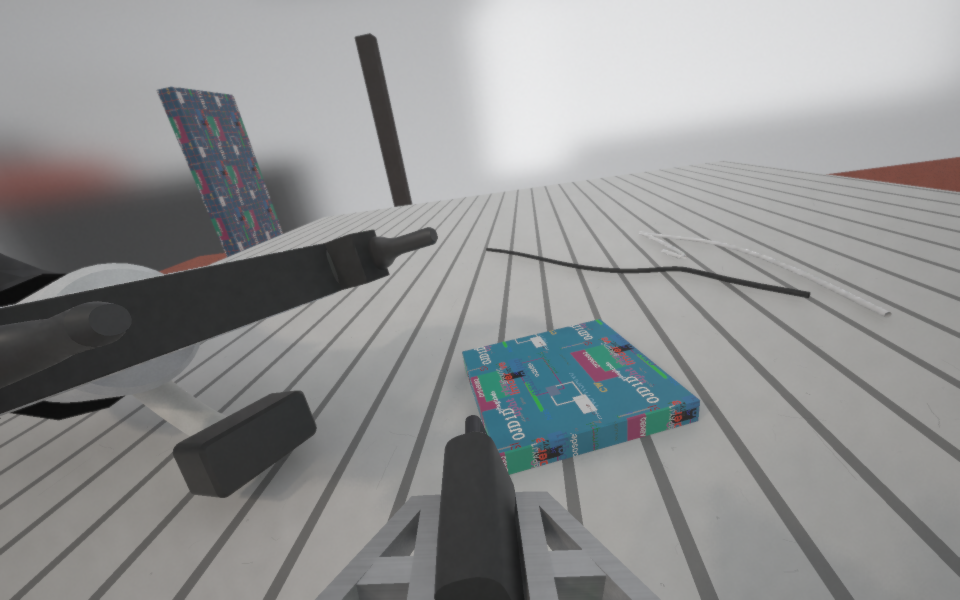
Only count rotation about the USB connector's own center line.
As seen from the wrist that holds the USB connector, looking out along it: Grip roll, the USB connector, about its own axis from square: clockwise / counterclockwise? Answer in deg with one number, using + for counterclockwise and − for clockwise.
19

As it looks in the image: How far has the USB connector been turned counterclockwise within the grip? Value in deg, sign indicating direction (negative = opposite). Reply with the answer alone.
19

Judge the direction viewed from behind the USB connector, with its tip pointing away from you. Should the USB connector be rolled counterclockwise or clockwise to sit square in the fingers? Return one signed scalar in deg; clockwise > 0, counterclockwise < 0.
19

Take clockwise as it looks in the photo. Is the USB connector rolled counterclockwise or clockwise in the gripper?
Counterclockwise
